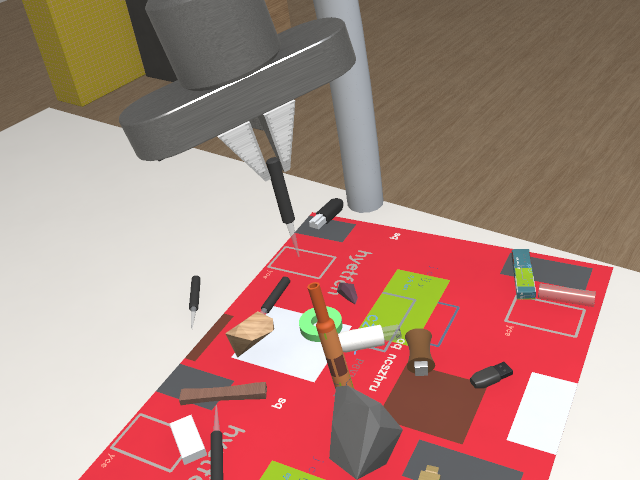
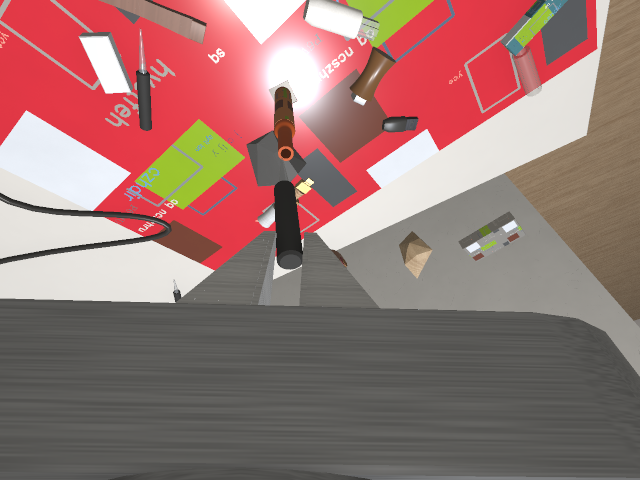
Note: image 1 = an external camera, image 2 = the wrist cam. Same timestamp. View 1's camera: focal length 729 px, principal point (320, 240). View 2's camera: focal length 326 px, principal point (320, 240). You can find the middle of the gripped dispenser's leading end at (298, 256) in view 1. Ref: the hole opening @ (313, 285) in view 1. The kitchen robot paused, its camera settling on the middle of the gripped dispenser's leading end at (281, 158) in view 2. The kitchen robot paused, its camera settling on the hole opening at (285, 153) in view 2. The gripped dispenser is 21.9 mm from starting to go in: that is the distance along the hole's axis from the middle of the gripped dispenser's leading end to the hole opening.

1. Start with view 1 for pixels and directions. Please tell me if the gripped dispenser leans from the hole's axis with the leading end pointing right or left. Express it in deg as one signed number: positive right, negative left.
-2

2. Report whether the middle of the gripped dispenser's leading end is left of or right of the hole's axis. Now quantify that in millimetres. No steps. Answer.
Left, 3.8 mm

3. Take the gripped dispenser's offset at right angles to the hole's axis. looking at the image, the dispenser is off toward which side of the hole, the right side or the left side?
the left side

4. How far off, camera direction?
6.9 mm too far from the camera.

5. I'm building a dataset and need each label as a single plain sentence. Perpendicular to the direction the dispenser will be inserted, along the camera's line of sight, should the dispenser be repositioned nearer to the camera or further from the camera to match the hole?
It should be repositioned nearer to the camera.
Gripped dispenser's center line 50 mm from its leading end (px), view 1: (281, 193)
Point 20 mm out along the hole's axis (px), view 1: (306, 261)
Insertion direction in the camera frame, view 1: [0.25, 0.85, 0.46]
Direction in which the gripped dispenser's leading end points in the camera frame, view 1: [0.22, 0.86, 0.47]
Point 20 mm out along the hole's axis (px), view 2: (286, 170)
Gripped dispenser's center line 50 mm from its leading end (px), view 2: (286, 217)
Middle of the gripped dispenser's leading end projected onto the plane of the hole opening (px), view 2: (281, 140)
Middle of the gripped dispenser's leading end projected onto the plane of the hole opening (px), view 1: (306, 282)

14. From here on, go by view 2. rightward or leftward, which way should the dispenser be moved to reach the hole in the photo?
rightward
